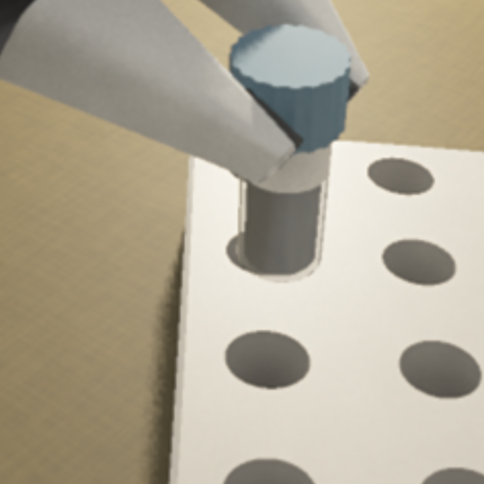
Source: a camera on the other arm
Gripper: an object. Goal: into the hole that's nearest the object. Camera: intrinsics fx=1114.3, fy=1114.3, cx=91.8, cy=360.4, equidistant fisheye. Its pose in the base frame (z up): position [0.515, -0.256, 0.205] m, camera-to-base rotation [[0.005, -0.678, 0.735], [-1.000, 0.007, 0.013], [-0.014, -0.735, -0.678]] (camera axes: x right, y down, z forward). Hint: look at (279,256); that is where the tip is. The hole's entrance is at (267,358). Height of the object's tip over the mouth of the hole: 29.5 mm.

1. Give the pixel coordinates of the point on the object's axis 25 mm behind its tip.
(285,163)
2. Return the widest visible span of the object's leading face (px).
76
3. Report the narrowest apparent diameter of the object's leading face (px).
50
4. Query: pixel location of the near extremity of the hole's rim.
(263,388)
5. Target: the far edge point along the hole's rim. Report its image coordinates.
(271,330)
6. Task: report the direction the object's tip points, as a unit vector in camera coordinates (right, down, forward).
[0.07, 0.68, 0.73]
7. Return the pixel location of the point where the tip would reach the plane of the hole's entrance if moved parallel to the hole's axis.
(267,358)
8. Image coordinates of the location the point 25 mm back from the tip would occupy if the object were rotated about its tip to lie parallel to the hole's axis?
(290,158)
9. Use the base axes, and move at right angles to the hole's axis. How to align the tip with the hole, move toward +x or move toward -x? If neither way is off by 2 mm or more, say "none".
none
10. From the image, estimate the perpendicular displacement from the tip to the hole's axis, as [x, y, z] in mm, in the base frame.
[-0.2, -0.1, 0.0]
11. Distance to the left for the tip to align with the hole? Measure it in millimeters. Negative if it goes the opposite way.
-0.1
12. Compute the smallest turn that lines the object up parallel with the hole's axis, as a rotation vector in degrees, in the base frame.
[3, 4, 0]
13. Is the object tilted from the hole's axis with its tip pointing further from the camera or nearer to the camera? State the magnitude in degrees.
5 degrees further
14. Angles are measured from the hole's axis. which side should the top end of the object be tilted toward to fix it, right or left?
right
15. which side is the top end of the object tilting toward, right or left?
left
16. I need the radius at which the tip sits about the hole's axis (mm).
0.2
